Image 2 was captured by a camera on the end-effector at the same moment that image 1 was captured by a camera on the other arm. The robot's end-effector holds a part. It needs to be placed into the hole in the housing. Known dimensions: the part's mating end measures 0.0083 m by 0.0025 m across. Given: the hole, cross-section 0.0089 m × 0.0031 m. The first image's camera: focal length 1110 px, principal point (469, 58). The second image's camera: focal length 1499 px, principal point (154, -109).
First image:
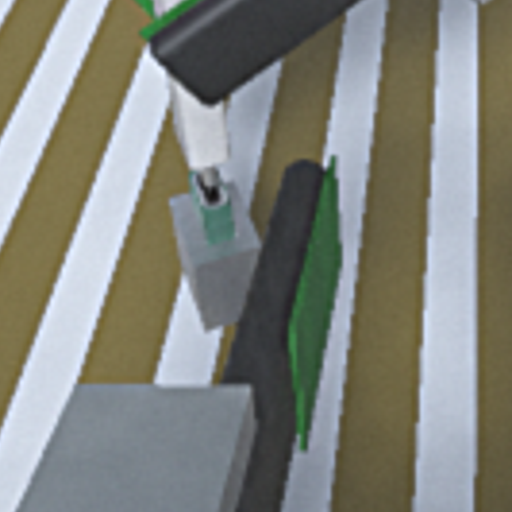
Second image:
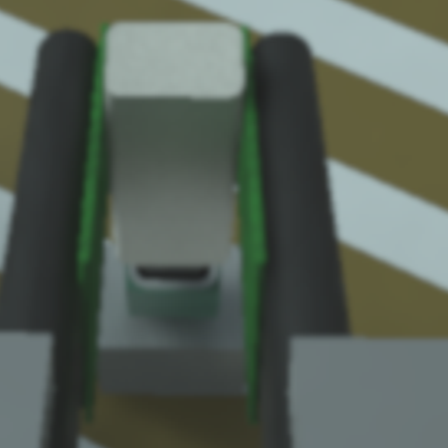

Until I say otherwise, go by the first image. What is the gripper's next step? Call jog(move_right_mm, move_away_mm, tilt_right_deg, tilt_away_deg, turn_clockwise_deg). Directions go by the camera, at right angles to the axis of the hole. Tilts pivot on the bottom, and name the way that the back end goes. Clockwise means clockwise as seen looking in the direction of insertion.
jog(-0.1, 0.1, 0, 0, 0)
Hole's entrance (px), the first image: (209, 188)
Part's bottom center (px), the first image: (207, 172)
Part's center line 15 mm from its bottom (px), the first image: (198, 112)
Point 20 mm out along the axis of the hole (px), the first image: (197, 108)
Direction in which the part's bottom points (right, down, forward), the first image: [-0.04, 0.78, 0.63]
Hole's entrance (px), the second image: (173, 268)
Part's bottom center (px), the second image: (172, 256)
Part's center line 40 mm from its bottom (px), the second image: (174, 101)
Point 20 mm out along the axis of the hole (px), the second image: (173, 201)
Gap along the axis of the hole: 4 mm
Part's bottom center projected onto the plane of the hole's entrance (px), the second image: (172, 269)
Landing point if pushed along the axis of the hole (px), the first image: (209, 188)

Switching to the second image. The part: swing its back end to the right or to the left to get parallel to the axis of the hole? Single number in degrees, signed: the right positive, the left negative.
0

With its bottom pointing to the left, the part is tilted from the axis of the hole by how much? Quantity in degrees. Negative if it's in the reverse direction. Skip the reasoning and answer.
0
